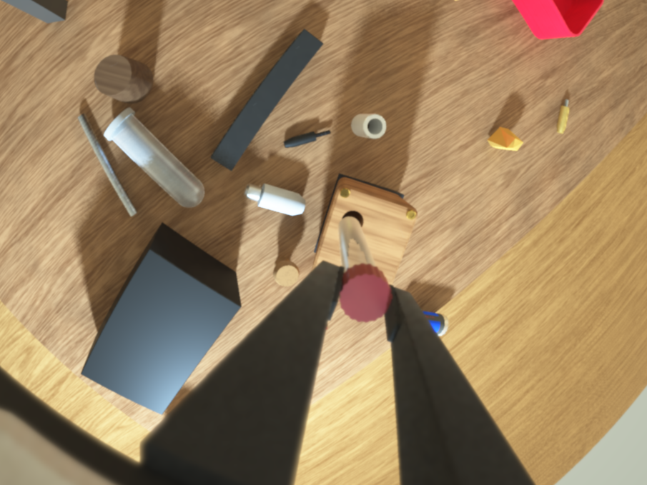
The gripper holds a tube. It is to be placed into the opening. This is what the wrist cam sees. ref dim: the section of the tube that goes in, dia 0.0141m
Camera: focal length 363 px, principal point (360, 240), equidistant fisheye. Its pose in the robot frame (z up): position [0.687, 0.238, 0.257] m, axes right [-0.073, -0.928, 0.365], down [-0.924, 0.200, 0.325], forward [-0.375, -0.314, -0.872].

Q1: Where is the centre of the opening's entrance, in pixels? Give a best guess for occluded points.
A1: (352, 221)

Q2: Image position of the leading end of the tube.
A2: (349, 227)

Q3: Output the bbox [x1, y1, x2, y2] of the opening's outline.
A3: [341, 210, 363, 232]

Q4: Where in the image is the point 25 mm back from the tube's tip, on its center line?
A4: (351, 237)

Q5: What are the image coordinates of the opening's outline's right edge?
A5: (363, 221)

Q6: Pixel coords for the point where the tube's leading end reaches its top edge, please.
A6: (349, 217)

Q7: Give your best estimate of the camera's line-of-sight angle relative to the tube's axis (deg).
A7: 13°

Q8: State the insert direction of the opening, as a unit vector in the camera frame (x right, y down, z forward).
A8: [-0.05, -0.24, 0.97]

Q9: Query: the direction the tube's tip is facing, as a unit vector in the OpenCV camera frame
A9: [-0.08, -0.25, 0.97]

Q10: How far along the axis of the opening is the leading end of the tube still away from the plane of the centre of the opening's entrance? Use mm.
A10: Can't tell exactly from nearly end-on: probably 7 to 33 mm. A side view would help.

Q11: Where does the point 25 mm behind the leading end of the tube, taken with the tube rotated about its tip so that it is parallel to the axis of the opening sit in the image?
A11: (350, 236)

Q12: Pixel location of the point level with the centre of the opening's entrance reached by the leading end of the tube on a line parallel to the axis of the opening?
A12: (348, 219)

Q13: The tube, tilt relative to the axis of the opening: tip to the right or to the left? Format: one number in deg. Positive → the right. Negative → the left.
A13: -2

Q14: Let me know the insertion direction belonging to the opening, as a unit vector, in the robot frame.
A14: [-0.14, -0.30, -0.94]

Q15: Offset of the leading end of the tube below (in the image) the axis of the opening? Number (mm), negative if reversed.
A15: -1.3

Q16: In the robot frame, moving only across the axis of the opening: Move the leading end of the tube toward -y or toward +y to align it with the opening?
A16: -y

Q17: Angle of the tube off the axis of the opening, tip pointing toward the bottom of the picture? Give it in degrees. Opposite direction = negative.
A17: -1

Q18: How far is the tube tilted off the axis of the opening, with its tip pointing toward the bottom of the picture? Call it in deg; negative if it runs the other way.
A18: -1

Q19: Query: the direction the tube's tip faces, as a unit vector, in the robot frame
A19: [-0.13, -0.28, -0.95]

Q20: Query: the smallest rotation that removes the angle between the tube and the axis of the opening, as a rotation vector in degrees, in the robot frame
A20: [-2, 1, 0]

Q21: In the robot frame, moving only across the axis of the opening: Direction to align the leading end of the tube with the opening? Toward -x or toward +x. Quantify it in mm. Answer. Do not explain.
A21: -x, 1.6 mm

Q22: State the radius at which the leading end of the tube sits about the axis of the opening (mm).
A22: 3.3 mm
